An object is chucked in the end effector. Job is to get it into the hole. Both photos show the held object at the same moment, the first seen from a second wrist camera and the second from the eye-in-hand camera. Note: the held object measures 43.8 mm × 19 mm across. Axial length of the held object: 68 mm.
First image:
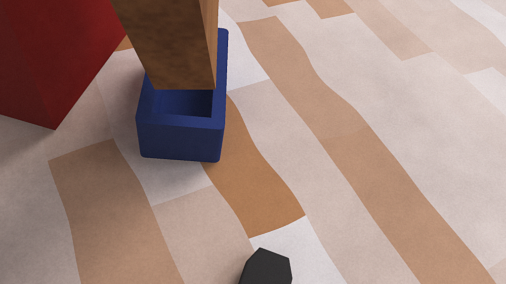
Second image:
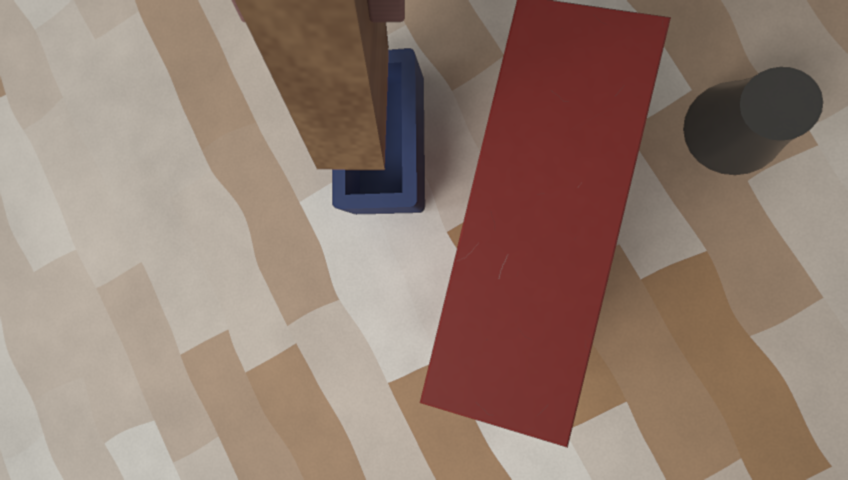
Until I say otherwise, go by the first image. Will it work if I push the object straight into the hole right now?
No. Swing the object's upper end 9.5° right and 16.5° farther from the camera, pivoting on its lower end. Shift the object 1.4 mm farther from the camera. Then push it straight in.
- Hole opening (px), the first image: (187, 69)
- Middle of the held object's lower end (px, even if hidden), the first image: (189, 31)
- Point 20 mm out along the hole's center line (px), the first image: (188, 24)
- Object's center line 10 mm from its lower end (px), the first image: (184, 11)
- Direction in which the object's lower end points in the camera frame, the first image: [0.00, 0.33, 0.94]
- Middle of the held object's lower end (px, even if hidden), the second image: (355, 106)
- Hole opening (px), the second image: (373, 128)
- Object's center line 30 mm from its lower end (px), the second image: (335, 25)
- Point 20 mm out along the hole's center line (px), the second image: (355, 108)
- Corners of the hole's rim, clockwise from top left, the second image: (344, 66), (401, 62), (402, 192), (345, 194)
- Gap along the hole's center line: 18.2 mm
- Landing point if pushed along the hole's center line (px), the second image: (371, 124)
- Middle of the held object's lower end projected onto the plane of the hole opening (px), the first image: (188, 72)

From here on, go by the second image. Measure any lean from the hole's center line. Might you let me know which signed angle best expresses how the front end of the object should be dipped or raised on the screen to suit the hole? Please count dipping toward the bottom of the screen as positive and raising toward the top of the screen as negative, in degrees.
-17.0°
